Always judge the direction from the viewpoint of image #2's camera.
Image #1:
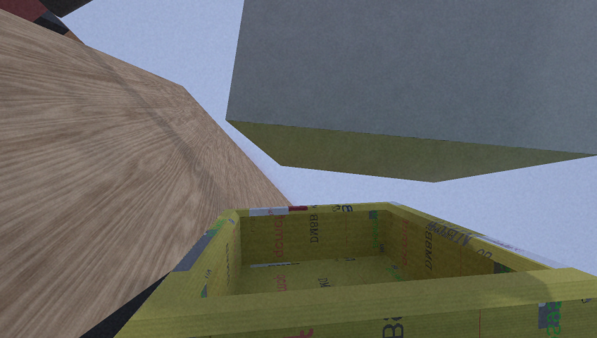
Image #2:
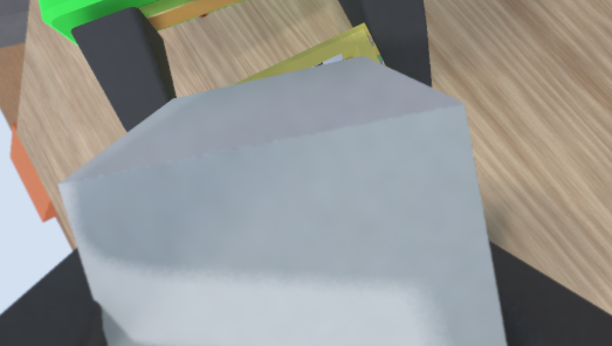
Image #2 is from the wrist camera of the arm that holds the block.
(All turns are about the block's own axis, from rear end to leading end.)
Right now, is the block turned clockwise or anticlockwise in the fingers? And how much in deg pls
anticlockwise, 14°
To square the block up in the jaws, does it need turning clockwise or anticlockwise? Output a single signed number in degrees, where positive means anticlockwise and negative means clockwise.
-14
